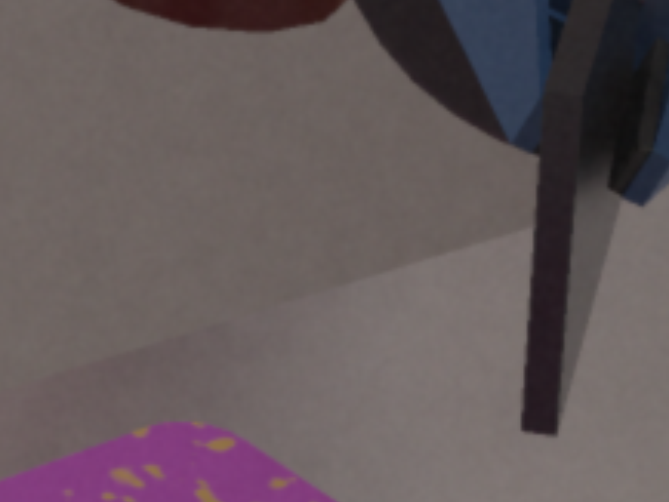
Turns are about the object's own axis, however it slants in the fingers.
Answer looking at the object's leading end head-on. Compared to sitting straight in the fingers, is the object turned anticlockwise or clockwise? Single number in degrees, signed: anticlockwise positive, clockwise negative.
24
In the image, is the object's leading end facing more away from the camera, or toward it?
Toward
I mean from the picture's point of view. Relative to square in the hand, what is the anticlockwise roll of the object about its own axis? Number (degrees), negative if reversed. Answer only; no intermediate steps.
24
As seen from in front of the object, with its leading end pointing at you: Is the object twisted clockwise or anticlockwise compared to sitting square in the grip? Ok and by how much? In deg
Anticlockwise, 24°
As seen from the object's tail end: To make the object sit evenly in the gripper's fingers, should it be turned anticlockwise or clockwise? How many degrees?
Anticlockwise, 24°
